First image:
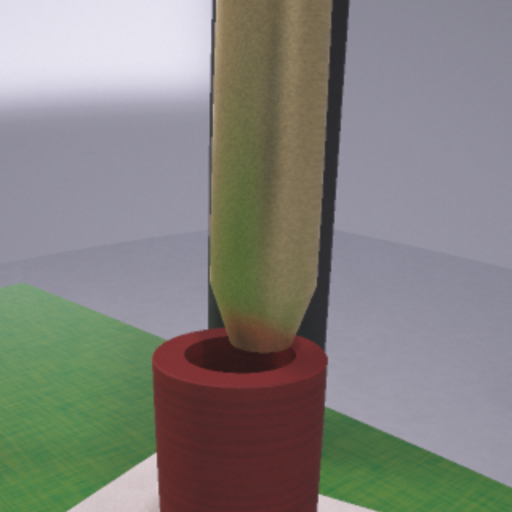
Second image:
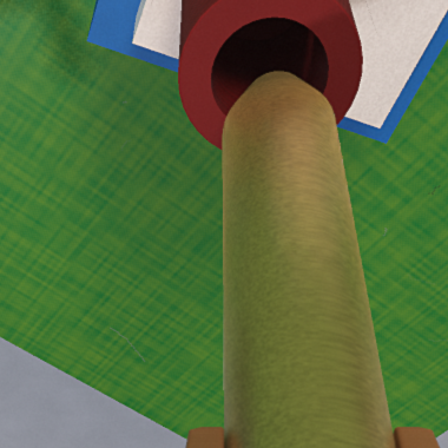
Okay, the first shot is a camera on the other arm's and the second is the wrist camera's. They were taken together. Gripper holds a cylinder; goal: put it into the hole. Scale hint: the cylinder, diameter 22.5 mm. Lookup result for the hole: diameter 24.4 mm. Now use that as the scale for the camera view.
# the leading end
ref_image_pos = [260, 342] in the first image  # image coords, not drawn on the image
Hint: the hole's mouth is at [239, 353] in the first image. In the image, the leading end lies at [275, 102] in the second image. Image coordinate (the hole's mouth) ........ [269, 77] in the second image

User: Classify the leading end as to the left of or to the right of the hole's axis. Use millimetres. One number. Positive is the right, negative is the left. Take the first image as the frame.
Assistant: 4.5

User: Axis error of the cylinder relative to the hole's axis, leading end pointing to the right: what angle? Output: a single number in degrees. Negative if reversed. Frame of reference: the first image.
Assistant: -1

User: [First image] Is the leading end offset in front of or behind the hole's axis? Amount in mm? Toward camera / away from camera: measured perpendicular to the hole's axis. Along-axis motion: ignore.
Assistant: Behind, 0.8 mm

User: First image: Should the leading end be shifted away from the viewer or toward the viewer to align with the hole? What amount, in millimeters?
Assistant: Toward, 0.8 mm
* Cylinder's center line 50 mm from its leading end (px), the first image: [270, 107]
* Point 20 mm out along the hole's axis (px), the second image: [274, 123]
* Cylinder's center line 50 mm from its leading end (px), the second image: [288, 241]
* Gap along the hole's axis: 2.4 mm
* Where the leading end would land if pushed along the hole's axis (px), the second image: [275, 96]
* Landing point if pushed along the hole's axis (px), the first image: [260, 352]

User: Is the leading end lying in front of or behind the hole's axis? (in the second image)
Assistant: Behind

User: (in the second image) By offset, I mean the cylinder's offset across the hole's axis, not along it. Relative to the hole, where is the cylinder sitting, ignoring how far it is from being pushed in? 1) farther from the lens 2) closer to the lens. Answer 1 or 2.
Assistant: 1
